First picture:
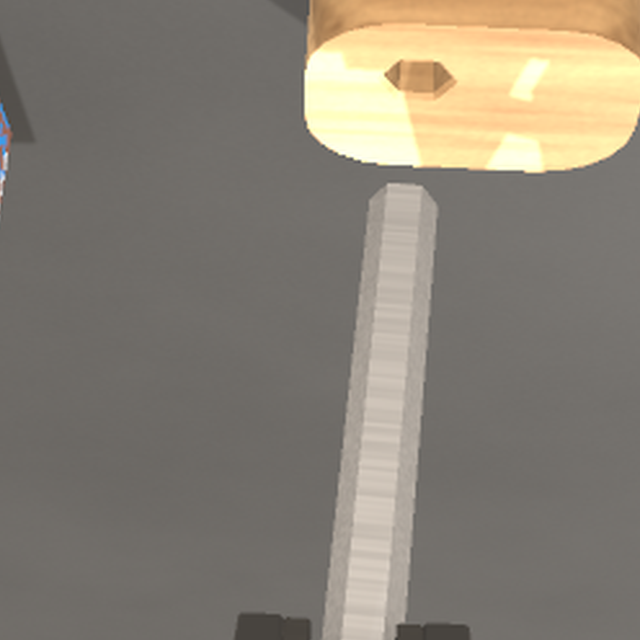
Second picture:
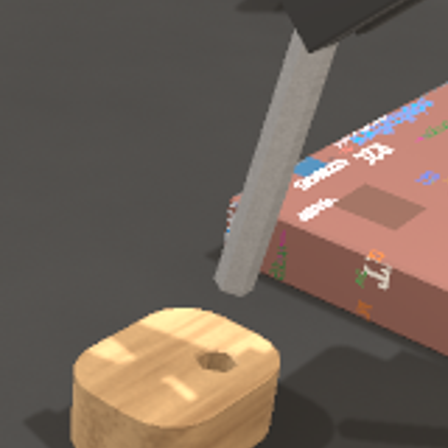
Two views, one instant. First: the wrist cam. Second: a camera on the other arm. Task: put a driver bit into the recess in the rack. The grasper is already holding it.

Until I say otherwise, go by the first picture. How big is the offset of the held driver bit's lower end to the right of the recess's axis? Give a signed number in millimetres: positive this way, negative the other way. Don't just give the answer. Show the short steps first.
Tip at (403, 199), recess at (417, 80)
Gap along the axis ≈ 11.7 mm
Pushed straight in, it lands at (407, 77)
Its miss has a component of 9.7 px left
Scale that way ≈ 12.02 px/mm
Offset = 9.7 / 12.02 = 0.8 mm
=> -0.8
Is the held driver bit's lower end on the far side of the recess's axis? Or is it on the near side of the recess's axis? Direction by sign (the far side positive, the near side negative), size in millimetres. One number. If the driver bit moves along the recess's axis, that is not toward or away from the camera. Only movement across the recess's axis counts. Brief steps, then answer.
The first picture: tip at (403, 199), recess at (417, 80)
The second picture: tip at (232, 286), recess at (217, 359)
Let g be the gap along the axis, d the offset away from the first picture's camera, and s the offset to the right in the first picture
s ≈ -0.8 mm
In the first picture it looks 9.6 mm out along the axis: 0.83 g + 0.55 d = 9.6
In the second picture it looks 0.8 mm across the axis (right is positive): -0.85 d - 0.53 s = 0.8
Solving: g = 11.9 mm, d = -0.4 mm
=> -0.4
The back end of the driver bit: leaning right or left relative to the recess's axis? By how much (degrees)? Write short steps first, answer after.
Tip at (403, 199)
30 mm back along its center line: (372, 530)
If it were straight, that would be at (391, 560)
The difference has a component of 19.4 px left
At about 14.09 px/mm, that's 19.4 / 14.09 = 1.4 mm
Its back end leans asin(1.4 / 30) = 3° that way, so its tip points right
=> 3° left
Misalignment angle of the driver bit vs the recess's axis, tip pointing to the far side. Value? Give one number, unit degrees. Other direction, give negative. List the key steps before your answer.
If it were straight, the driver bit would be seen about 60° from end-on
It's seen about 51° from end-on
Its back end leans 60 - 51 = 9° to the near side, so its tip points to the far side
=> 9
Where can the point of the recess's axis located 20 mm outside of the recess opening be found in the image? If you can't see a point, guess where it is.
(411, 294)
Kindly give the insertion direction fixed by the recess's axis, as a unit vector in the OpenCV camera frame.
[0.07, -0.88, 0.47]
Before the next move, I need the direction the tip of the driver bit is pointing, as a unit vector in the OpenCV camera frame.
[0.12, -0.79, 0.61]
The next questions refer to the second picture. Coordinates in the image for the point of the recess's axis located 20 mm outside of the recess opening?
(233, 233)
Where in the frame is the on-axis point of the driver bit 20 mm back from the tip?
(275, 159)
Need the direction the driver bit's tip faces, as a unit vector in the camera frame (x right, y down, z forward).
[-0.21, 0.78, 0.59]
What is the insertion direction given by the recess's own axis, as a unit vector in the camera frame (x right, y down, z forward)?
[-0.05, 0.84, 0.54]
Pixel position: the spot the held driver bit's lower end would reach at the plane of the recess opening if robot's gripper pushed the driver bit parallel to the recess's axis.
(222, 358)
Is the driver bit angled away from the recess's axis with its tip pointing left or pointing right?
left
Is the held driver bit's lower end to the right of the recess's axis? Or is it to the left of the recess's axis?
right
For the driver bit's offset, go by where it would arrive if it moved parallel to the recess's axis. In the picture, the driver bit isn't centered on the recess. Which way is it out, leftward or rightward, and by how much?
Rightward, 0.8 mm
